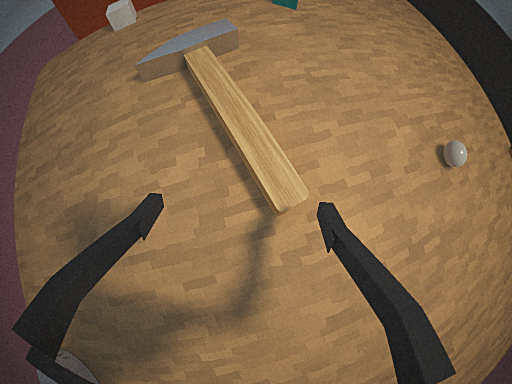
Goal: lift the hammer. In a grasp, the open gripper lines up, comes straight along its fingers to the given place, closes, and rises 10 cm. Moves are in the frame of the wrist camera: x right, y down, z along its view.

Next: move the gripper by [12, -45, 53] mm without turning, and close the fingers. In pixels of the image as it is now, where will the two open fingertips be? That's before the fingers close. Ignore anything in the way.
[203, 143] and [313, 149]

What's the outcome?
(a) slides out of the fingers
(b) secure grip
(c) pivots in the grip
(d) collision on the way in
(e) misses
c

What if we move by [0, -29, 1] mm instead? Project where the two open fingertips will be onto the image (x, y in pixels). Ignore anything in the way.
[164, 152] and [316, 159]

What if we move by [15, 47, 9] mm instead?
[193, 271] and [332, 277]
